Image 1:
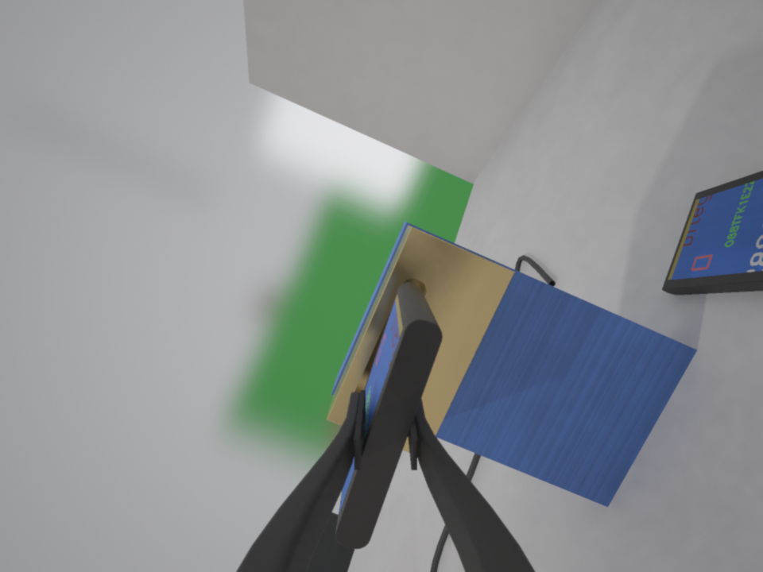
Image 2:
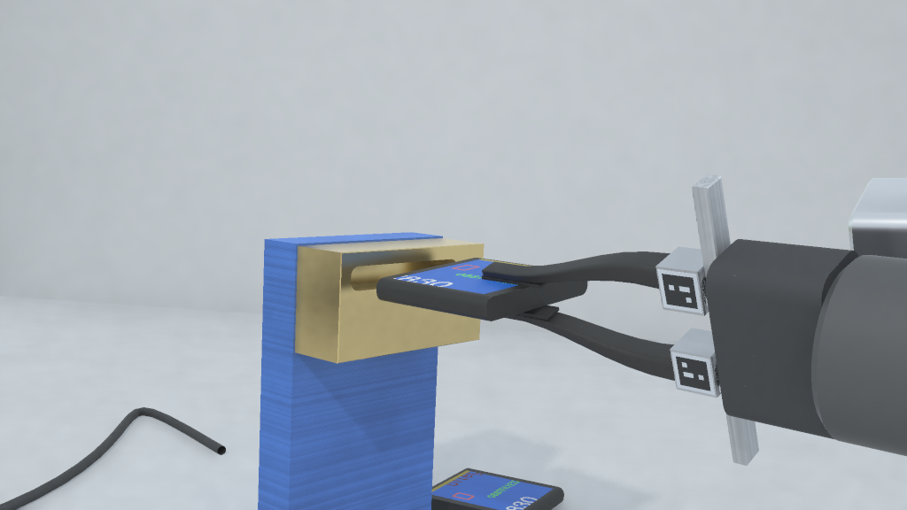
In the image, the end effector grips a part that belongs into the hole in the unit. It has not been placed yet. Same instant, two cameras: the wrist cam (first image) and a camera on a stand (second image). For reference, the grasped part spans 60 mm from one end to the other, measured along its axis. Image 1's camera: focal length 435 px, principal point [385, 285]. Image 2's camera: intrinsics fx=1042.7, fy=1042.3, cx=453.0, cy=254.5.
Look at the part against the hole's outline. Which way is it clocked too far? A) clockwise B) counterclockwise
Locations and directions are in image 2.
B
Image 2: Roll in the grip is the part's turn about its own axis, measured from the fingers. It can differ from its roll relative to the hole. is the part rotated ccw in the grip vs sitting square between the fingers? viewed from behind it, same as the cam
no
